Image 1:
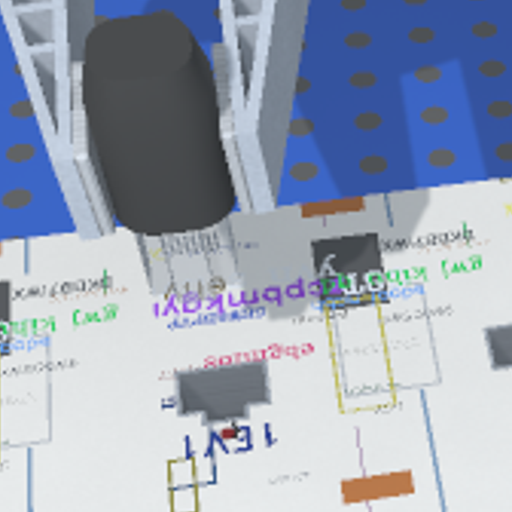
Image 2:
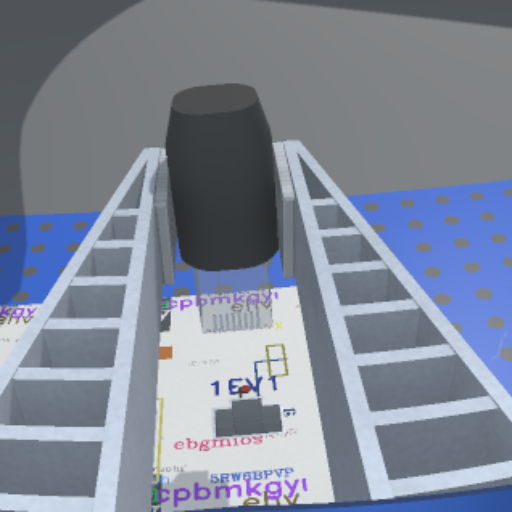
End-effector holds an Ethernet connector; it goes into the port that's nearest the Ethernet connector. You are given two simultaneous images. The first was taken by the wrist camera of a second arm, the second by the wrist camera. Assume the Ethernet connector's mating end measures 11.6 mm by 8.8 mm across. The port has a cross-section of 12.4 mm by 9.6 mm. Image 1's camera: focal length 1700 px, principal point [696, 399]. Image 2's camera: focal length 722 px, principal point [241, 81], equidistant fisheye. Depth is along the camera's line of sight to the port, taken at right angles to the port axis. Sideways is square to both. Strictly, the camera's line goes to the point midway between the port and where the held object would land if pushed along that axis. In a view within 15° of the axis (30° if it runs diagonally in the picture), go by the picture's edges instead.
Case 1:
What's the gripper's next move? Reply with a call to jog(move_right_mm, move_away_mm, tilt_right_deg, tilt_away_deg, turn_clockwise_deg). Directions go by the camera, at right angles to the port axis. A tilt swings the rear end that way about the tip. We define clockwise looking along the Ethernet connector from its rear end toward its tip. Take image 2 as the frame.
jog(0.0, 0.1, 0, 0, 0)
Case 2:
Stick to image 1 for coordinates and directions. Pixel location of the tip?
[194, 273]
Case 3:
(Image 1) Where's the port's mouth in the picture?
[222, 387]
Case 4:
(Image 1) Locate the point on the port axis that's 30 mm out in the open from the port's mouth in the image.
[189, 251]
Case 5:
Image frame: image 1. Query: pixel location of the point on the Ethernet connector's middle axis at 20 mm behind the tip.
[168, 168]
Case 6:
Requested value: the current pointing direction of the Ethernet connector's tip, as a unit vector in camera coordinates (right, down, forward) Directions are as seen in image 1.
[-0.07, 0.61, 0.79]
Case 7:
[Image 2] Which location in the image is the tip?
[236, 319]
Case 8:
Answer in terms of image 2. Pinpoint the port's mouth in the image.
[248, 420]
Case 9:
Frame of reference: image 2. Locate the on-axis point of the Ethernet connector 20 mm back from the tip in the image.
[226, 219]
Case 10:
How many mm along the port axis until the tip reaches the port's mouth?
25.5 mm
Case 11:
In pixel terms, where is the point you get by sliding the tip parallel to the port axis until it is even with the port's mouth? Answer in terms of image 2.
[248, 421]
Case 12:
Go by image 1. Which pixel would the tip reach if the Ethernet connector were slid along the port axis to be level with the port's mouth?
[223, 387]
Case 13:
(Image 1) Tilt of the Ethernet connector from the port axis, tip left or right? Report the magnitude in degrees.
0.0 degrees
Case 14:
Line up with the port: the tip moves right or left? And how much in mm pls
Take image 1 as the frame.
0.0 mm
